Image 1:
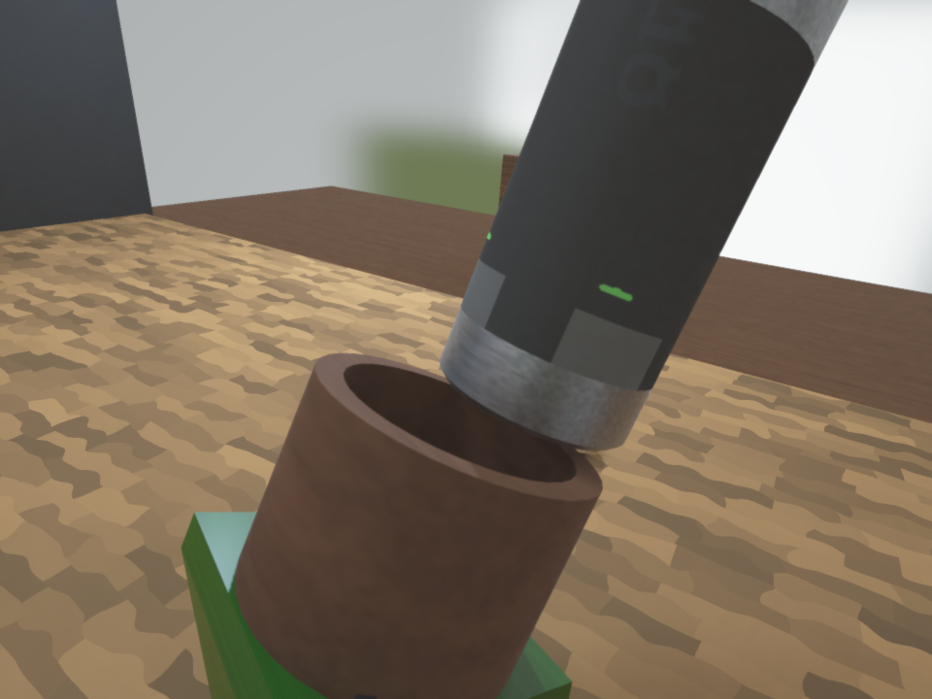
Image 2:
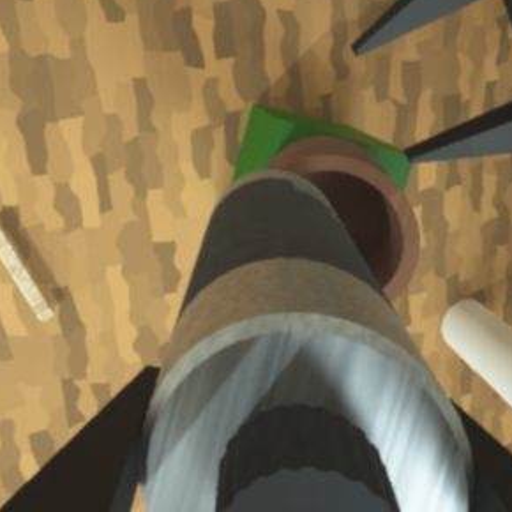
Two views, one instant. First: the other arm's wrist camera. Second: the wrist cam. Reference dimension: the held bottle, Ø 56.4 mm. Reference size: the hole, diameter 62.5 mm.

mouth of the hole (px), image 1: (461, 416)
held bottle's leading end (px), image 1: (529, 401)
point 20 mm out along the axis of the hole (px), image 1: (493, 343)
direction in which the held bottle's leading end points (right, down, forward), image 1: [-0.36, 0.90, 0.25]
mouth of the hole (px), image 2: (329, 238)
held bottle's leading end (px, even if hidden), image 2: (272, 231)
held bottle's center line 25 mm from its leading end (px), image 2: (274, 253)
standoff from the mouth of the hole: 7.0 mm
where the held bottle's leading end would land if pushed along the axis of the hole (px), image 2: (273, 226)
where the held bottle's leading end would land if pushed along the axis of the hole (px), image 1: (519, 422)
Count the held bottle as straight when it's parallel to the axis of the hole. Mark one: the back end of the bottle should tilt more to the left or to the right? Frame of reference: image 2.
left
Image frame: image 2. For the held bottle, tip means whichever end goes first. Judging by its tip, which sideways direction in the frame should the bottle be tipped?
Right
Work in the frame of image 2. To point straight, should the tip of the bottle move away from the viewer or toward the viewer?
toward
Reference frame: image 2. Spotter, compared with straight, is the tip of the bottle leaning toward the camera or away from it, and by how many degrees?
Away from the camera, 2°
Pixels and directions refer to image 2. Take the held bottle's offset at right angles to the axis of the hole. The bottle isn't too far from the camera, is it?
No, it isn't.
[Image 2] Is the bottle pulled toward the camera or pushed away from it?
pulled
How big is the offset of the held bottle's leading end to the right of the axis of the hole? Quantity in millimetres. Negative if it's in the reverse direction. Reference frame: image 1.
14.8
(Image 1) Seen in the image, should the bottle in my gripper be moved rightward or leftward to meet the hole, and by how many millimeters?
Leftward, 14.8 mm
